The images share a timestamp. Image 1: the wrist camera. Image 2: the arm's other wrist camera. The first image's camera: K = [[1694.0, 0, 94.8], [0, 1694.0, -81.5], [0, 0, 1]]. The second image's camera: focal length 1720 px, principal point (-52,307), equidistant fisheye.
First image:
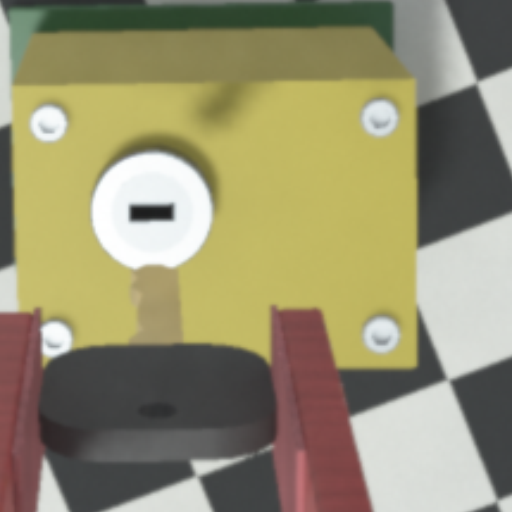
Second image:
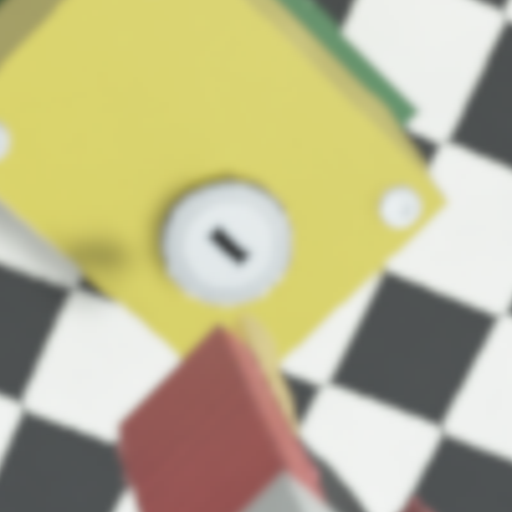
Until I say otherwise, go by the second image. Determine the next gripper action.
It's lined up and straight, so push it straight in.
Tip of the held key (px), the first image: (153,271)
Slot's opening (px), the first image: (151,212)
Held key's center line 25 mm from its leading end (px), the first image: (155,337)
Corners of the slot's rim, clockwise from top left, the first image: (128,203), (175,202), (175,221), (128,222)
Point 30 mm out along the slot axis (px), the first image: (153,274)
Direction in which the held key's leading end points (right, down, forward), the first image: [0.03, -0.10, 1.00]
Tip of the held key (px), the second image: (250,325)
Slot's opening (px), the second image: (228,245)
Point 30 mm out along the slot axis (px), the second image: (252,328)
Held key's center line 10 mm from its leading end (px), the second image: (259,357)
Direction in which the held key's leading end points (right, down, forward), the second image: [0.05, -0.37, 0.93]
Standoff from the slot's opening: 28.9 mm
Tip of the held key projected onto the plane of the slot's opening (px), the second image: (227,246)
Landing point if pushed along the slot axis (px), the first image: (152,211)
